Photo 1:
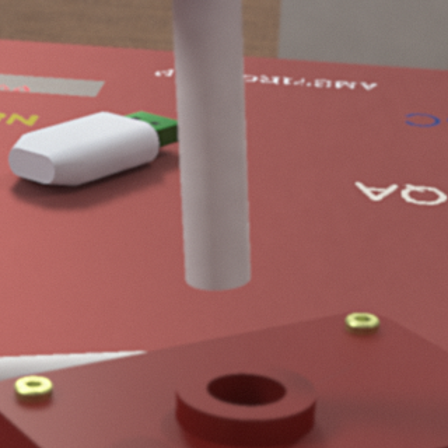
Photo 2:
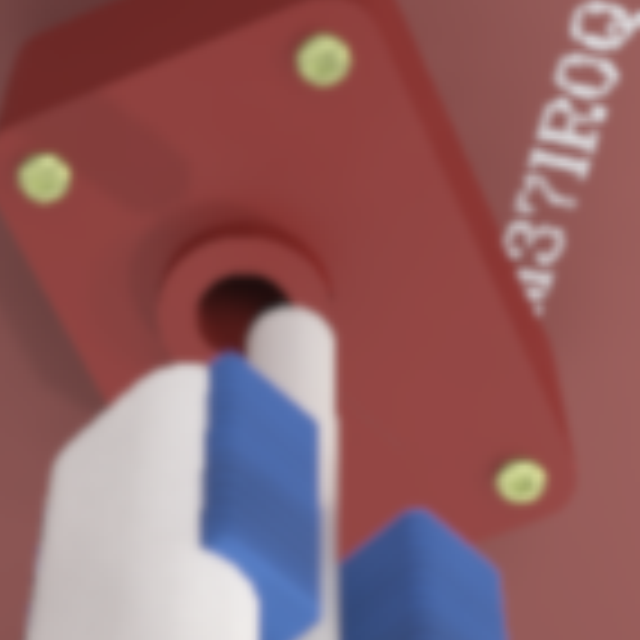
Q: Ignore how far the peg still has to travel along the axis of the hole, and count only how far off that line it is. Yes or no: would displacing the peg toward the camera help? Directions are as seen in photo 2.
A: No
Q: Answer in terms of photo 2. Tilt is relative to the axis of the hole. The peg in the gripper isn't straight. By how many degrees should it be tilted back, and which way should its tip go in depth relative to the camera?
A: 5°, tip toward the camera
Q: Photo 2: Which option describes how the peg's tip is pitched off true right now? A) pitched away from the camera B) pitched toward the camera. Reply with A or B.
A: A
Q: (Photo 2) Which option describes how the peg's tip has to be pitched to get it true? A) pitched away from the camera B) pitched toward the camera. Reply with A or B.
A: B
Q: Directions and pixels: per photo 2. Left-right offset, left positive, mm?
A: -4.3 mm
